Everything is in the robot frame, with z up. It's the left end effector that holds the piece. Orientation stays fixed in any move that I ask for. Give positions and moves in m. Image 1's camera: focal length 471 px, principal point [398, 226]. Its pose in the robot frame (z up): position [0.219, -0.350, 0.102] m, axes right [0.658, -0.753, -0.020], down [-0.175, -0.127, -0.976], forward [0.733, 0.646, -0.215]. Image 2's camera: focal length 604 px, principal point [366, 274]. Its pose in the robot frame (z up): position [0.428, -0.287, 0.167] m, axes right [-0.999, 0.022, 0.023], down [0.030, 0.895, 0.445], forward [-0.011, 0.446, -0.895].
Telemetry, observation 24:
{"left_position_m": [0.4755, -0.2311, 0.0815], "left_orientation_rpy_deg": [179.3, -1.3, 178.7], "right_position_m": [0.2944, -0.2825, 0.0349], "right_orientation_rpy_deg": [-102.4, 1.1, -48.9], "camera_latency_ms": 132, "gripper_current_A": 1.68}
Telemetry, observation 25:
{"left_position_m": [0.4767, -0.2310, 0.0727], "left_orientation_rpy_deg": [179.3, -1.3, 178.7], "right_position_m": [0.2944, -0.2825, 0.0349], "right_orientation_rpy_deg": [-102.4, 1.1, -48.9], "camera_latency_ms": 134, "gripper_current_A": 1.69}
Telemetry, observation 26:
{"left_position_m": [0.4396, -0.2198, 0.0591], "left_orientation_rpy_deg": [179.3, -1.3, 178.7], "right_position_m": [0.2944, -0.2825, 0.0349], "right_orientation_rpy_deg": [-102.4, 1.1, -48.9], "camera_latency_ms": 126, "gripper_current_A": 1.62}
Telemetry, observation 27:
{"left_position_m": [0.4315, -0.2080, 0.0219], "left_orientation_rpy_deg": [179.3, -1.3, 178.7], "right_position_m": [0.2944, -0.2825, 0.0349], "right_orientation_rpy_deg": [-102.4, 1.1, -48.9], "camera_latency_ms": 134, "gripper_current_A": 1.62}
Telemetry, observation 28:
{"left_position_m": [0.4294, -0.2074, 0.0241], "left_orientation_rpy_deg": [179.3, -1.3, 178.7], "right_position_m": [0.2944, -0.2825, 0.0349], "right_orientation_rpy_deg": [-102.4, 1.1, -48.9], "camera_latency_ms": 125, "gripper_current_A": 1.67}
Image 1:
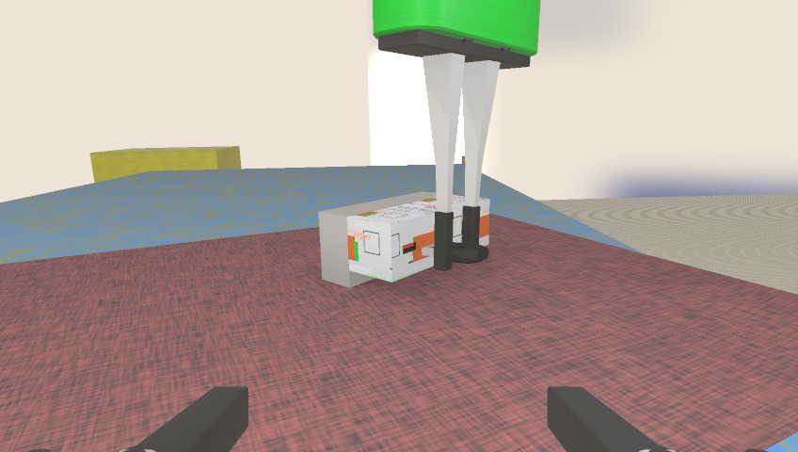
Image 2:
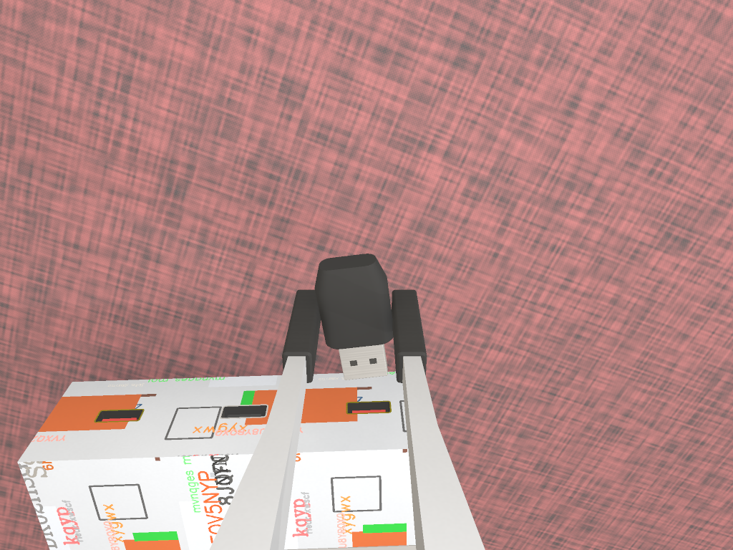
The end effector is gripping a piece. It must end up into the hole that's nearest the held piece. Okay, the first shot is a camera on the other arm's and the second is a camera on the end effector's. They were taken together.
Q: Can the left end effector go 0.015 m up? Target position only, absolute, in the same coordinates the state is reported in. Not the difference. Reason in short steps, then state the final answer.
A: Now at [0.4294, -0.2074, 0.0241]
Move by [0.0000, 0.0000, 0.0150]
x: 0.4294 + 0.0000 = 0.4294
y: -0.2074 + 0.0000 = -0.2074
z: 0.0241 + 0.0150 = 0.0391
Answer: [0.4294, -0.2074, 0.0391]

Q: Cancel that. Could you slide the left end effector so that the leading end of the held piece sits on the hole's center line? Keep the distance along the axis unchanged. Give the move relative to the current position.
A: [-0.0005, 0.0000, -0.0010]
